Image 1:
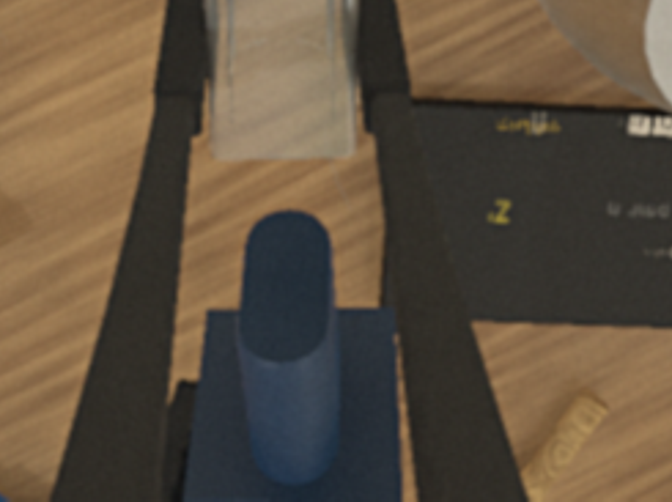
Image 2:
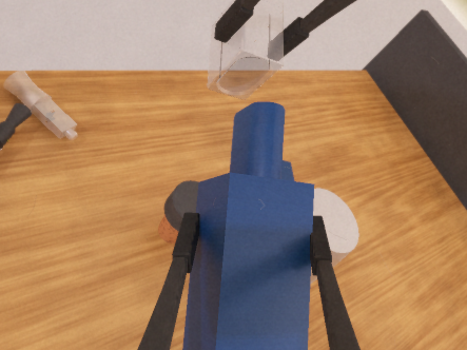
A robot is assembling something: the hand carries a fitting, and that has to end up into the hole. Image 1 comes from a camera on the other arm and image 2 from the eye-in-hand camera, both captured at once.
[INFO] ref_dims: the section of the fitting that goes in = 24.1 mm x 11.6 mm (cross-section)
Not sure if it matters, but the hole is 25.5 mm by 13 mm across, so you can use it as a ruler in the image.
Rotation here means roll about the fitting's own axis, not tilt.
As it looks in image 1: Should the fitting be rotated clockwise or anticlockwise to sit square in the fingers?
clockwise
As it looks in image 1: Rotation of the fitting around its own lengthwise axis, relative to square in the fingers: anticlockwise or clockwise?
anticlockwise
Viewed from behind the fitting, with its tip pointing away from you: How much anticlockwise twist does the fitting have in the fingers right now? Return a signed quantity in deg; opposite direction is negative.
-25
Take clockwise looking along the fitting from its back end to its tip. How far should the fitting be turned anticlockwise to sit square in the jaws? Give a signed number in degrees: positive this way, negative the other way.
25
